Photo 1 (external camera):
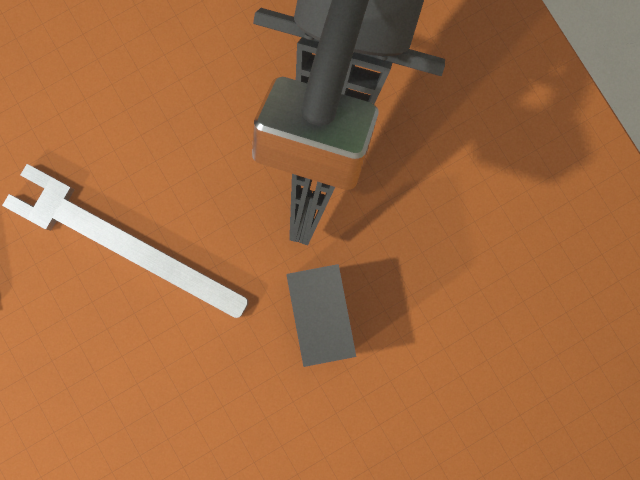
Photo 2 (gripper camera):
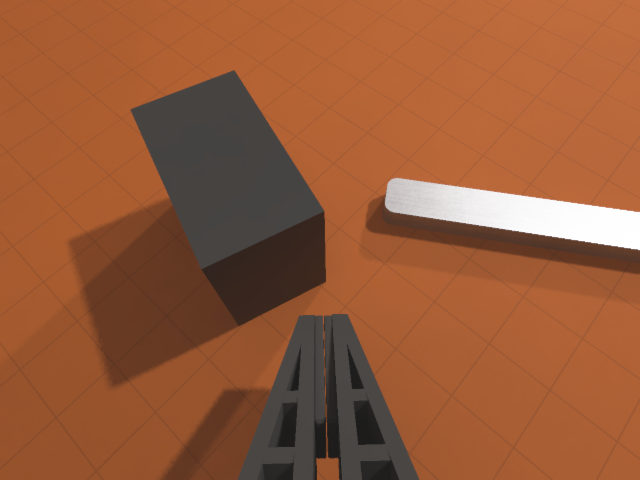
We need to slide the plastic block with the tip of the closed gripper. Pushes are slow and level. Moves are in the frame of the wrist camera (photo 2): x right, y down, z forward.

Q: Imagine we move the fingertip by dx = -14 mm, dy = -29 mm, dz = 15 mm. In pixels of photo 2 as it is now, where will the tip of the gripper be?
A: [270, 211]

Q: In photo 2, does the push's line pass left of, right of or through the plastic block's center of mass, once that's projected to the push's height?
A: Right of it

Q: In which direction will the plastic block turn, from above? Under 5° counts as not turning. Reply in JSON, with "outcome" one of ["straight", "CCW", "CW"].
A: {"outcome": "CCW"}
